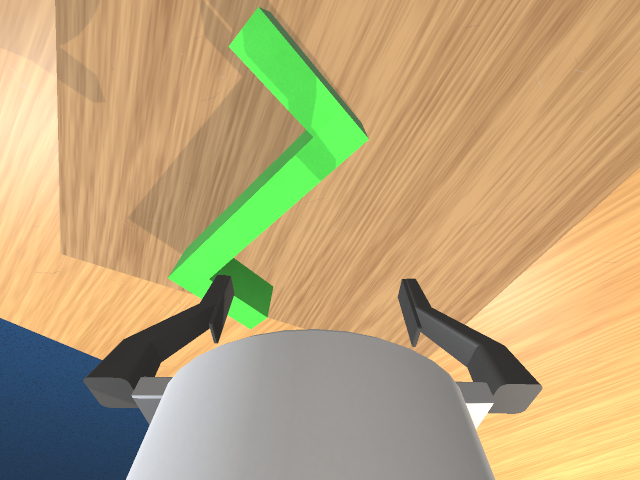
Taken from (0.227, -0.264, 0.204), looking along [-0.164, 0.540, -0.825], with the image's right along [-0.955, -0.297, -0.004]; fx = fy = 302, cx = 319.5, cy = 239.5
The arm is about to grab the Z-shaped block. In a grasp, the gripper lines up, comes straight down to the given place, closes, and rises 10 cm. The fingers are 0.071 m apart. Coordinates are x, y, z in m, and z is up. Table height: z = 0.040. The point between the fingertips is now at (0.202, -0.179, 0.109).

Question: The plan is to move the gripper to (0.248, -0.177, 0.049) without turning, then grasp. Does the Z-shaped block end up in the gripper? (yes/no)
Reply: yes
